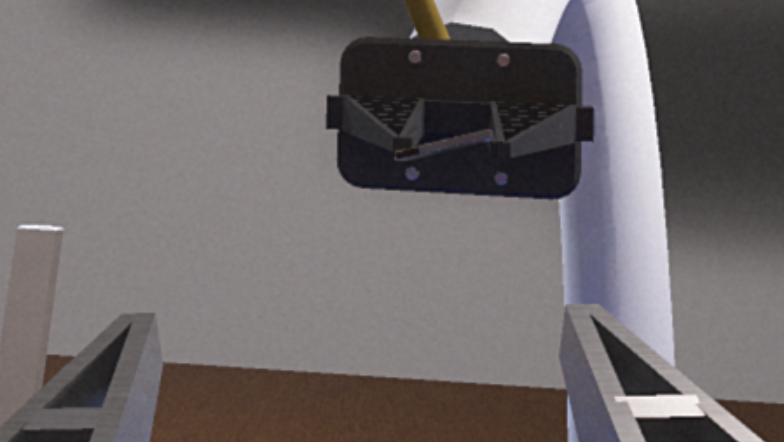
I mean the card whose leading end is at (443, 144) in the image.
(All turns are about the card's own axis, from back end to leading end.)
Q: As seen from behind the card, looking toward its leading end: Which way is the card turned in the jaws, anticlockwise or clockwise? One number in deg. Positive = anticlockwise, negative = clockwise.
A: -16
